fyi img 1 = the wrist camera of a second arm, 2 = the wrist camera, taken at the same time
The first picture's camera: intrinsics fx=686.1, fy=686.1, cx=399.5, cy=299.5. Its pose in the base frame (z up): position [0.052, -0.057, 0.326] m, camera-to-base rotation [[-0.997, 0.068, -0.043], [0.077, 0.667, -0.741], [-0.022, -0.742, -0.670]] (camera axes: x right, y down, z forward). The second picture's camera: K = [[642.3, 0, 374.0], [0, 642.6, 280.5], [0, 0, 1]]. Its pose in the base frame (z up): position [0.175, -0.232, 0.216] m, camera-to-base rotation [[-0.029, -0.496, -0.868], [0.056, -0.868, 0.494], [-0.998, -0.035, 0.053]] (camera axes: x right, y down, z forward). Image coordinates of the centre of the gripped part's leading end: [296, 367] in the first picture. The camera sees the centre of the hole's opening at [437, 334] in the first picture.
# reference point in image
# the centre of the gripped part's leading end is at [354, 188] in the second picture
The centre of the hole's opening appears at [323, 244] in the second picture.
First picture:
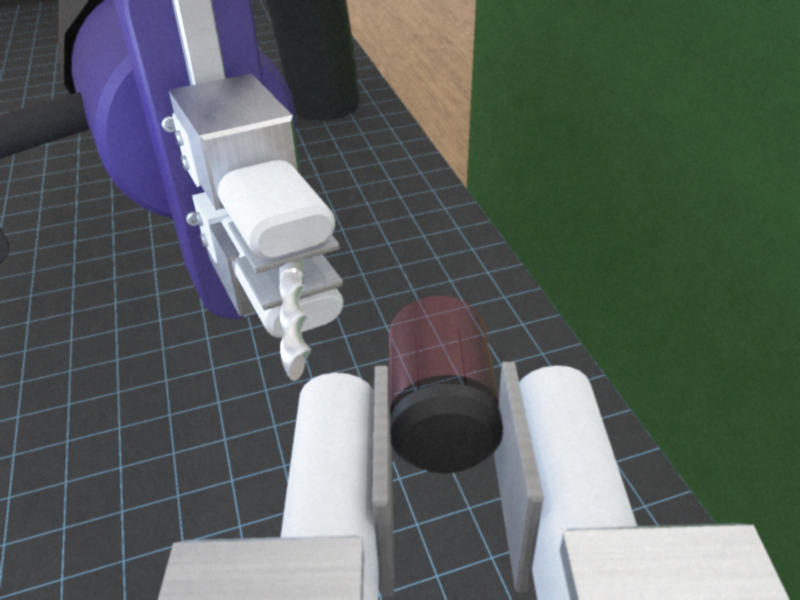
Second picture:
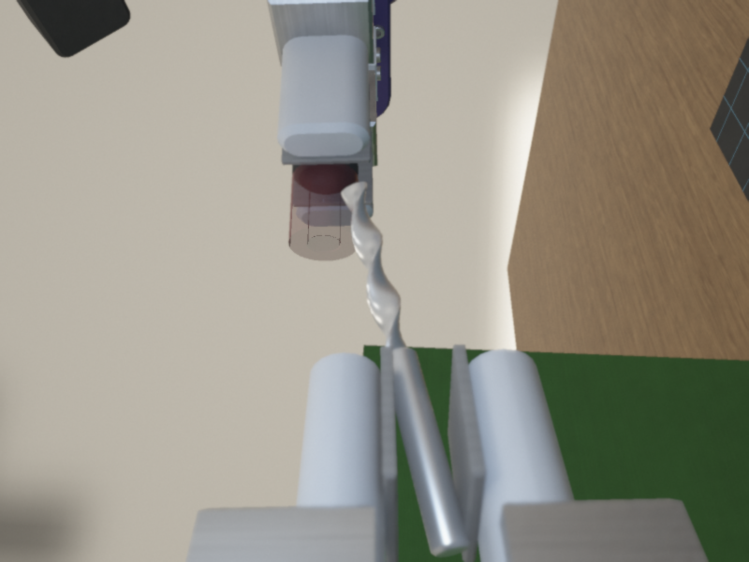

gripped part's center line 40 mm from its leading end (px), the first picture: [292, 282]
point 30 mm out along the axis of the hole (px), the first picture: [429, 243]
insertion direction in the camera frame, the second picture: [-0.02, -0.90, 0.44]
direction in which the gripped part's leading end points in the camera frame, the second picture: [-0.21, -0.79, 0.57]
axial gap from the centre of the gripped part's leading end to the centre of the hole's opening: 2.0 mm
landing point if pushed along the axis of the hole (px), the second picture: [354, 180]
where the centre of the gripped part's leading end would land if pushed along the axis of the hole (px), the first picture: [295, 374]
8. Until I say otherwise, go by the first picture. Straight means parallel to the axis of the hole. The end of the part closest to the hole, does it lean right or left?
It leans right.
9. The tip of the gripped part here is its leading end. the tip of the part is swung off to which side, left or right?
right
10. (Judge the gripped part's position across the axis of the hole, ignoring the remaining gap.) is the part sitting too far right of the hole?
no
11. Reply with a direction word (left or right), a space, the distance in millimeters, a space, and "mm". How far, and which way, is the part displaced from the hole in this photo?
left 26.0 mm
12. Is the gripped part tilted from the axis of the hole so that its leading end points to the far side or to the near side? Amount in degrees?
near side, 12°
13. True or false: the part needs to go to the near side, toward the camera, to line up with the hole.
True
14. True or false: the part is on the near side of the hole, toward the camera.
False
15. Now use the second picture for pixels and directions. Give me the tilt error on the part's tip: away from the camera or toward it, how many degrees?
Away from the camera, 10°
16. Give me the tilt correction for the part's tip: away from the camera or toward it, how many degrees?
Toward the camera, 10°
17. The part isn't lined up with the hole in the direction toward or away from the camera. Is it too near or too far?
Too near
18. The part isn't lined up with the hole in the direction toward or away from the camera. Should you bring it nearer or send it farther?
Farther
